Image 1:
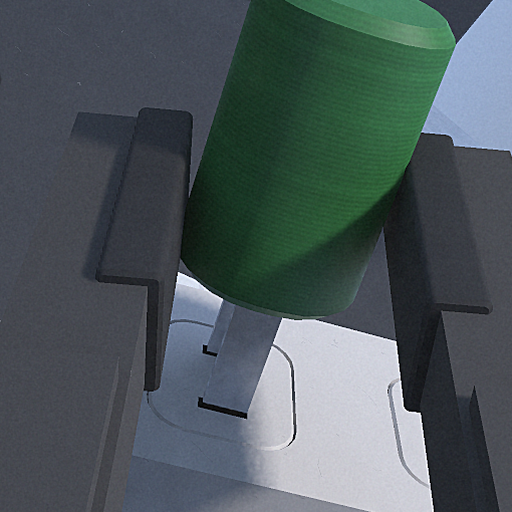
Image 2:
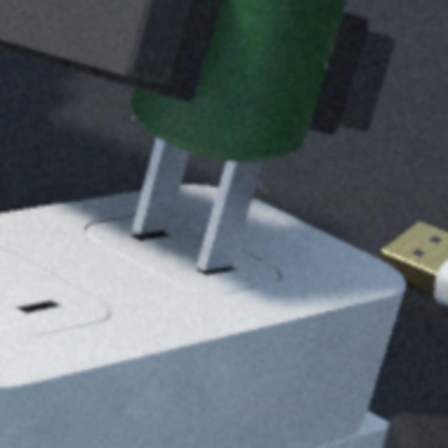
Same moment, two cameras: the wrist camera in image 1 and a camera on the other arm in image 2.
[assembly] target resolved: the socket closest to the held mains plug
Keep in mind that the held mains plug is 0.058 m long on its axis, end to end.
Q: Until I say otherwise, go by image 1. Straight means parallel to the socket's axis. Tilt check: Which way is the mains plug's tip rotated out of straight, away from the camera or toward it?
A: The tip is rotated 2° toward the camera.

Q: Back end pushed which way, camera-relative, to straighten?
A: Toward the camera.

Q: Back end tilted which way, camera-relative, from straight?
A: Away from the camera.
